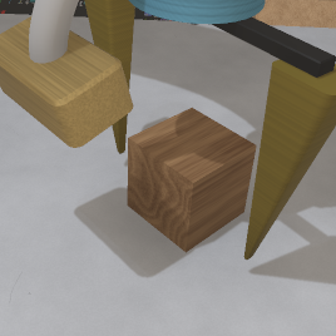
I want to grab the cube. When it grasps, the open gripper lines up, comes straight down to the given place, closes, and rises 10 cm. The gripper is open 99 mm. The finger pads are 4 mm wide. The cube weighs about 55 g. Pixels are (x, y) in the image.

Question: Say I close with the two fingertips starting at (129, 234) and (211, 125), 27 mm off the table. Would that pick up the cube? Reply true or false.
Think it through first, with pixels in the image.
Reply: Way in: clear.
The fingers overlap it by 18 mm from their tips.
They meet a corner or a slope.
That's too steep for friction to hold.
Answer: false
